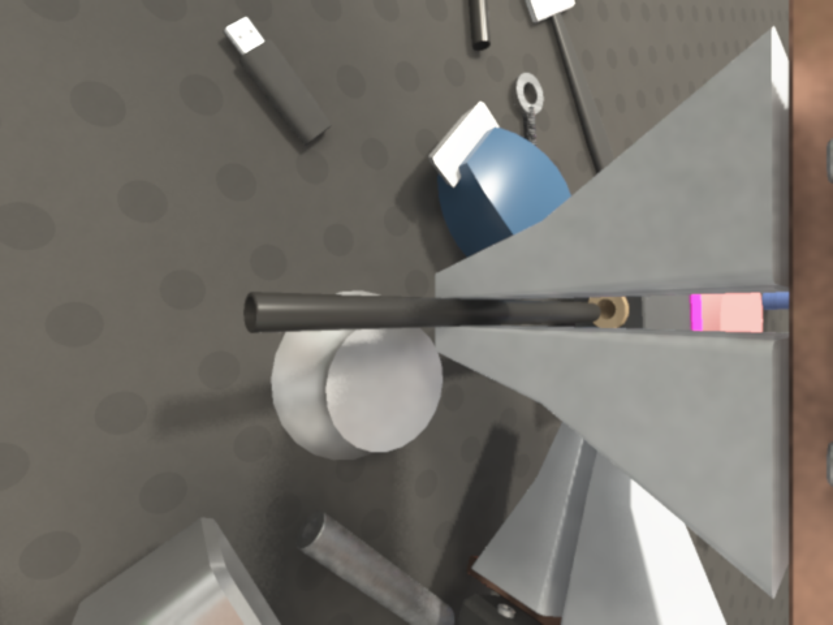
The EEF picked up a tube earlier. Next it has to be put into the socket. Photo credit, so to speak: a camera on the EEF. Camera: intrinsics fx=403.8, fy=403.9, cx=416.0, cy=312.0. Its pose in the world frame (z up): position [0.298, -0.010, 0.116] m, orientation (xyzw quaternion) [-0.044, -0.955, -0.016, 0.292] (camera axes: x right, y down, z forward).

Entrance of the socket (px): (605, 309)
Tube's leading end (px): (591, 312)
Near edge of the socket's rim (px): (615, 307)
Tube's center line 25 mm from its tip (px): (553, 312)
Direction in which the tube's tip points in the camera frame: [0.76, 0.00, 0.65]
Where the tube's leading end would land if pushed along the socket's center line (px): (610, 309)

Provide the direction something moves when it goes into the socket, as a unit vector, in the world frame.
[-1.00, 0.00, 0.00]

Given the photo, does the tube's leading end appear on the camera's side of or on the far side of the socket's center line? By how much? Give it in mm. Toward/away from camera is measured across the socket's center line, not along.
2 mm to the camera's side

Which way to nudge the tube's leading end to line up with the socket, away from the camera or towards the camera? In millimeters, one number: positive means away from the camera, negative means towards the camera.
2

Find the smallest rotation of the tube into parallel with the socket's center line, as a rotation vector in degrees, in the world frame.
[0, 6, 5]

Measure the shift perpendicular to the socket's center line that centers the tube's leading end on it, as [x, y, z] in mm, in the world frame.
[0.0, -0.1, -1.8]

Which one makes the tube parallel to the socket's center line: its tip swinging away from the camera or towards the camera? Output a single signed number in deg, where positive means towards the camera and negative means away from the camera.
7

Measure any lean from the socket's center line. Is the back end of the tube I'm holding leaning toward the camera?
Yes.

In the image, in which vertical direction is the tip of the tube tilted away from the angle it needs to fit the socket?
Down

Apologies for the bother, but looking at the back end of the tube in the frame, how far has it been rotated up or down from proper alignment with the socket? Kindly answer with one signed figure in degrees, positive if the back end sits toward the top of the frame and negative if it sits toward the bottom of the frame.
+4°
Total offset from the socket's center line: 2 mm
